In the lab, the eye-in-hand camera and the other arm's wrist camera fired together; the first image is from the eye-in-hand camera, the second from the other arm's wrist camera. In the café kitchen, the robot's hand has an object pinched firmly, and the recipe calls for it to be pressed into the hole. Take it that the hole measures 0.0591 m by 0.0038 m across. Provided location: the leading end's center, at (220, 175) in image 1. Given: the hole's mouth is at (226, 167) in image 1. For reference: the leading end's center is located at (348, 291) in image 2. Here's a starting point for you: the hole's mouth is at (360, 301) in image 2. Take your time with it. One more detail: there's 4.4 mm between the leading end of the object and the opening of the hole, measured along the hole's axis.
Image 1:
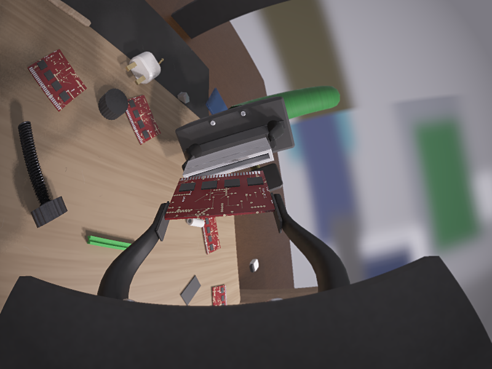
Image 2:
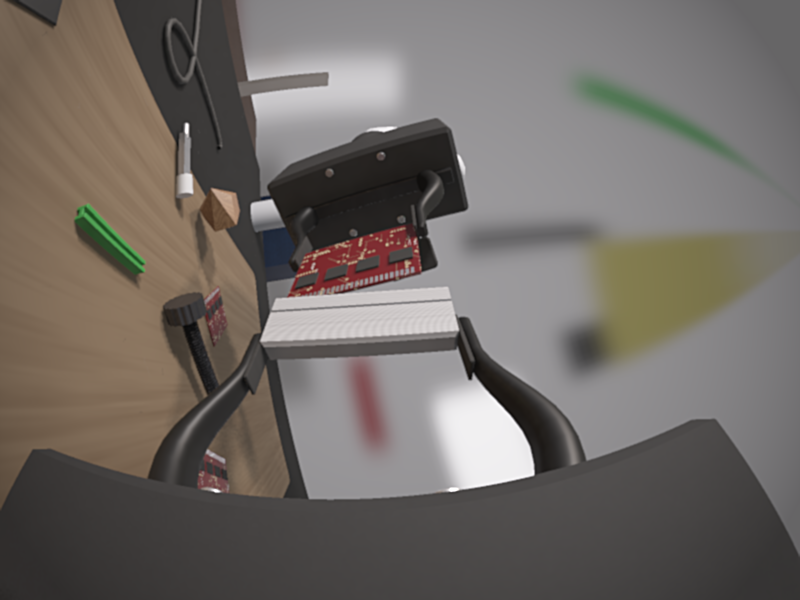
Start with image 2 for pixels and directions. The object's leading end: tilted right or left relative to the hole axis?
Left

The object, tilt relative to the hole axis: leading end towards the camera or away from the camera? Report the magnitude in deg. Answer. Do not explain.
Towards, 1.3°

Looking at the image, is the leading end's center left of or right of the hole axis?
Left

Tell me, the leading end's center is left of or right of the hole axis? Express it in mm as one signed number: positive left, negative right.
5

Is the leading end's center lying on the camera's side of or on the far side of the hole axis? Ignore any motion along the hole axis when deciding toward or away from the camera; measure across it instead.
Camera's side

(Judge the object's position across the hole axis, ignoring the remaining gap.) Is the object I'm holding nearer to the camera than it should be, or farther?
It's nearer than it should be.

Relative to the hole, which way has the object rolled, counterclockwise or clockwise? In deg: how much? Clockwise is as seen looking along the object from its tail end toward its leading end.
Clockwise, 13.0°
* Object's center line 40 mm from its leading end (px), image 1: (218, 212)
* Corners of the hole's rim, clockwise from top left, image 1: (187, 177), (268, 153), (269, 158), (189, 181)
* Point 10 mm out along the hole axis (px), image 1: (226, 174)
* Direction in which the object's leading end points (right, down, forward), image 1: [-0.07, -0.51, 0.86]
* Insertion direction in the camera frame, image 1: [-0.06, -0.54, 0.84]
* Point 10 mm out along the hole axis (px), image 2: (362, 285)
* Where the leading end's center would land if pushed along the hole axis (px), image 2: (347, 298)
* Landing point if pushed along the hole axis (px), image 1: (221, 172)

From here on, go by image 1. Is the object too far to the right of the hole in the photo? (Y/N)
N

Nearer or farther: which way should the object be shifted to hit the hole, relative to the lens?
Nearer

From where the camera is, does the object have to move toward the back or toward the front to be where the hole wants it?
front
